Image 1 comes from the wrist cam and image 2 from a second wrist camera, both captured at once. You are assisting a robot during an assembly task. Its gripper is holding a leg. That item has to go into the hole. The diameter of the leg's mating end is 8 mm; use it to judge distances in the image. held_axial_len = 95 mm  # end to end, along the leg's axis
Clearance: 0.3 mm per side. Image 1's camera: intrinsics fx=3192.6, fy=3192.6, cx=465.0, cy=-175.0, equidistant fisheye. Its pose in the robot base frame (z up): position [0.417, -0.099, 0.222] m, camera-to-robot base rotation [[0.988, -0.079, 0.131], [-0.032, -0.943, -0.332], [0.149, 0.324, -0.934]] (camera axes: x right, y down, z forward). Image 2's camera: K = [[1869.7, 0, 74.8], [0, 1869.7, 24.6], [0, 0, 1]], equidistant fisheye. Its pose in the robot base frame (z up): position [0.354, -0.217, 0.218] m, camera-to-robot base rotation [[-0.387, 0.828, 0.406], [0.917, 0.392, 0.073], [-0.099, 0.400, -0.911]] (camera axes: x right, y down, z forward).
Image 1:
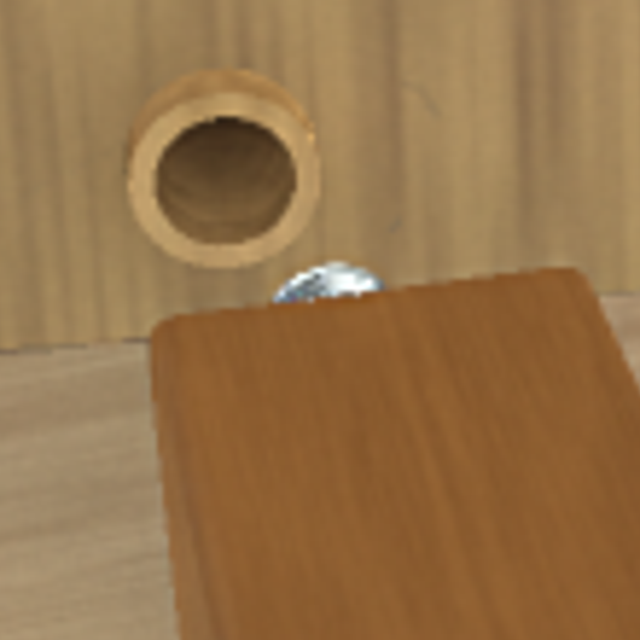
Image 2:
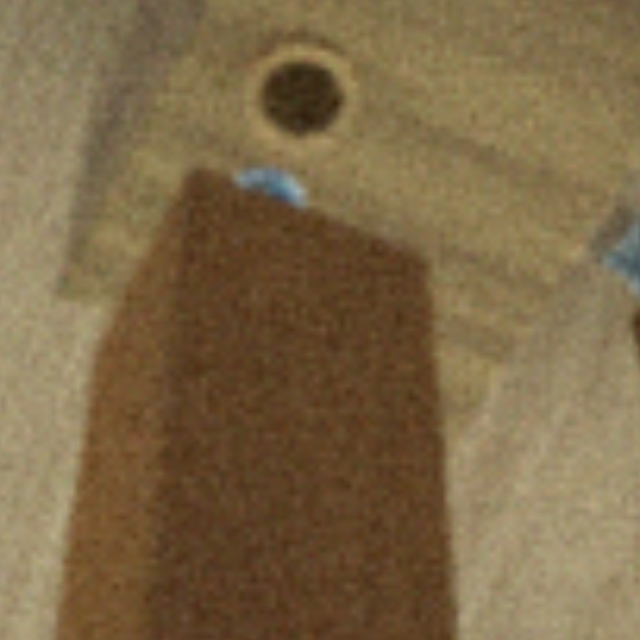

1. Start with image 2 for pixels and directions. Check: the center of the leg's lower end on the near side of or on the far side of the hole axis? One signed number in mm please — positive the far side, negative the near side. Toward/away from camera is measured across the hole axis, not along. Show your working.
Image 2: tip at (262, 202), hole at (301, 98)
Image 1: tip at (332, 324), hole at (225, 181)
Let g be the gap along the axis, d the offset away from image 2's camera, and s the offset to the right in image 2
s ≈ -3.7 mm
In image 2 it looks 9.5 mm out along the axis: 0.44 g + 0.9 d + 0.02 s = 9.5
In image 1 it looks 8.9 mm out along the axis: 0.43 g - 0.3 d - 0.85 s = 8.9
Solving: g = 15.5 mm, d = 3.1 mm
So: 3.1
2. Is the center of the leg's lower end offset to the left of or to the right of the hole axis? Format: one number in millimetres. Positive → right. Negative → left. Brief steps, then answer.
Tip at (262, 202), hole at (301, 98)
Gap along the axis ≈ 15.4 mm
Pushed straight in, it lands at (263, 128)
Its miss has a component of 37.6 px left
Scale that way ≈ 10.06 px/mm
Offset = 37.6 / 10.06 = 3.7 mm
So: -3.7
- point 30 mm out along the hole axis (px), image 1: (273, 432)
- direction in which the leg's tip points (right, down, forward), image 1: [-0.18, -0.31, 0.93]
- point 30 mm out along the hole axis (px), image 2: (304, 253)
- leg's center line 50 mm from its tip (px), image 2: (249, 568)
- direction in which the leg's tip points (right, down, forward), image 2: [0.10, -0.43, 0.90]
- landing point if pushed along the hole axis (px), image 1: (303, 204)
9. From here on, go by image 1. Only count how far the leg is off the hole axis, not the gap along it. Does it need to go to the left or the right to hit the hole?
left
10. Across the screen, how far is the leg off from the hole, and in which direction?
4.2 mm to the right
